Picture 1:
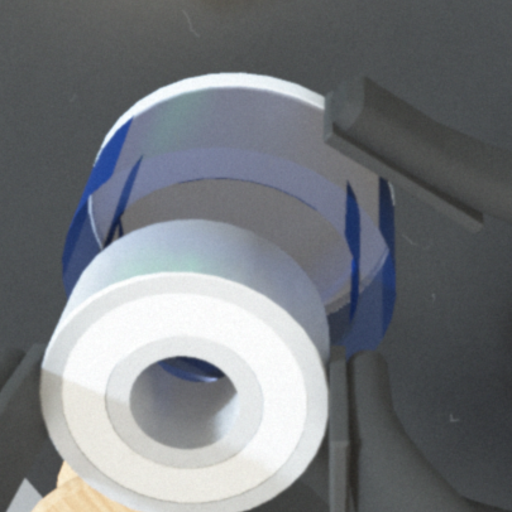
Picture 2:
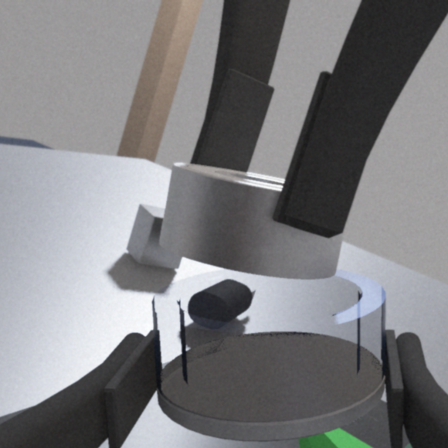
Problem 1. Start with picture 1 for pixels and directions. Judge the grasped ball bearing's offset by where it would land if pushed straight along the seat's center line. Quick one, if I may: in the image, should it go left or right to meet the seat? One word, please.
right
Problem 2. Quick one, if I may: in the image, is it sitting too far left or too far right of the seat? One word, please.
left
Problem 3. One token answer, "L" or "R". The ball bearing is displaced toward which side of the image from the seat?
L
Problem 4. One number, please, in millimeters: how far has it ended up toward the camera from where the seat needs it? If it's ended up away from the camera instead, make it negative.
-4.1 mm
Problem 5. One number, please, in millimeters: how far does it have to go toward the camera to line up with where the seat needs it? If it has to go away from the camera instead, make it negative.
+4.1 mm
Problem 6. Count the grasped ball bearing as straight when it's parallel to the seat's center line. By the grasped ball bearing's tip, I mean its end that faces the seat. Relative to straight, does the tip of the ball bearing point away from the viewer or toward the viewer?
away
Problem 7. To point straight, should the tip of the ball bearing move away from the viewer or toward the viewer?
toward
